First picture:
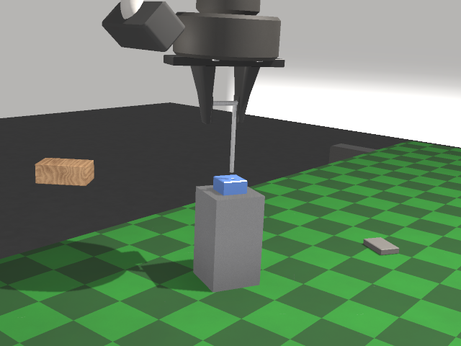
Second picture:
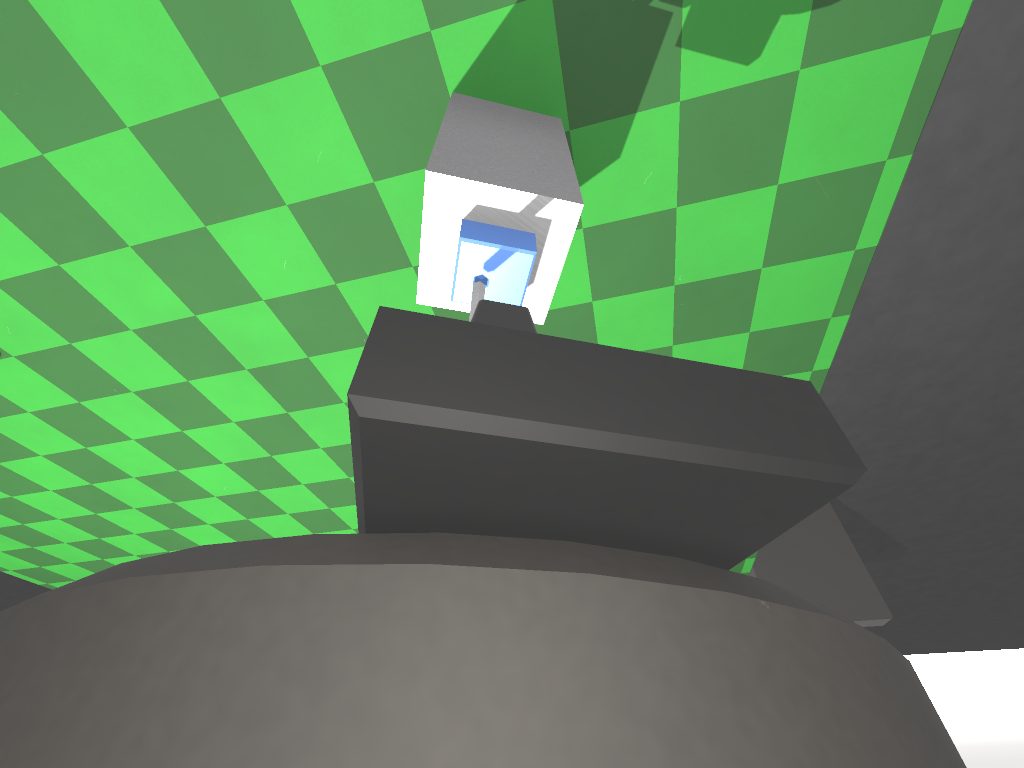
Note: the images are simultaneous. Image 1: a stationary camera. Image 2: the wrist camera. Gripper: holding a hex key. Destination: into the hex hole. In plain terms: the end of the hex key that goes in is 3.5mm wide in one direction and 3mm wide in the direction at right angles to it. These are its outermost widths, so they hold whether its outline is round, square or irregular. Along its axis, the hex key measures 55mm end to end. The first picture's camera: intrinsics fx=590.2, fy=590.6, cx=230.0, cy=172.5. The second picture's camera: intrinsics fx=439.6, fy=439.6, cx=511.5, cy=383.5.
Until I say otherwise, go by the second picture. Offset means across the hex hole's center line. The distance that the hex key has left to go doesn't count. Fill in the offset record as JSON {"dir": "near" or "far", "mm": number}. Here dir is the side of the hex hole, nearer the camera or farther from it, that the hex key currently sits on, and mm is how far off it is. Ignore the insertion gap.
{"dir": "near", "mm": 2.2}
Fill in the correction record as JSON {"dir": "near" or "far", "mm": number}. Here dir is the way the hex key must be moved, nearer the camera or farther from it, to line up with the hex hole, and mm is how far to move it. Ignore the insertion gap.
{"dir": "far", "mm": 2.2}
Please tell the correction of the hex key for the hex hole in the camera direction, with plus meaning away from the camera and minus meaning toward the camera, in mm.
+2.2 mm
